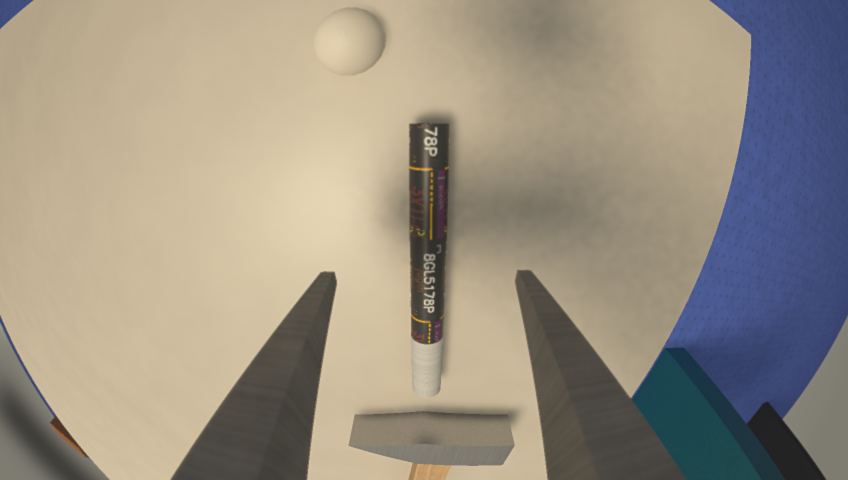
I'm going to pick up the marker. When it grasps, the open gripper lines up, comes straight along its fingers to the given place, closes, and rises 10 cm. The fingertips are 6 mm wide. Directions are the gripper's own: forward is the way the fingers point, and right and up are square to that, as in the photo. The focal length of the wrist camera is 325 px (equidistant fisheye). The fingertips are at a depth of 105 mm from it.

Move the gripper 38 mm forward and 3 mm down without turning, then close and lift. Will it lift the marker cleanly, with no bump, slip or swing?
Yes.

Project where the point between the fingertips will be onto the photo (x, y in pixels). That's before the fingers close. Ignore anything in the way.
(426, 220)

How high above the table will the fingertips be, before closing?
7 mm
